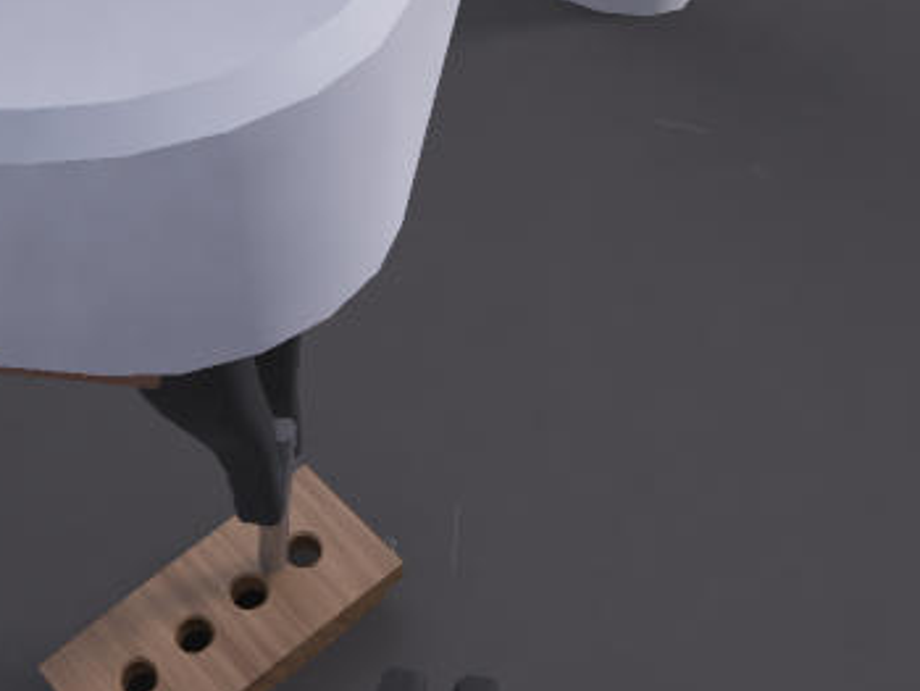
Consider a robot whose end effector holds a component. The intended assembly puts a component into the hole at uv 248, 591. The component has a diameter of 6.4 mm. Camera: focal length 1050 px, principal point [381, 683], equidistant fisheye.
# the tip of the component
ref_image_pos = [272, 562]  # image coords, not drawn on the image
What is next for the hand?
Swing the component's back end 8° left and 6° toward the camera, pivoting on its tip. Move the component 6.5 mm left and 5.0 mm toward the camera. Then slide it straight in.
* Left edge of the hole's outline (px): [230, 595]
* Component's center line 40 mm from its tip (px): [278, 441]
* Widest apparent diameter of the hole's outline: 37 px
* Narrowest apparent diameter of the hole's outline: 33 px
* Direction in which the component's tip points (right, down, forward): [-0.11, 0.47, 0.88]
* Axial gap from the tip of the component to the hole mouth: 1.2 mm
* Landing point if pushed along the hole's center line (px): [272, 564]
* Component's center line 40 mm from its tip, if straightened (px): [252, 463]
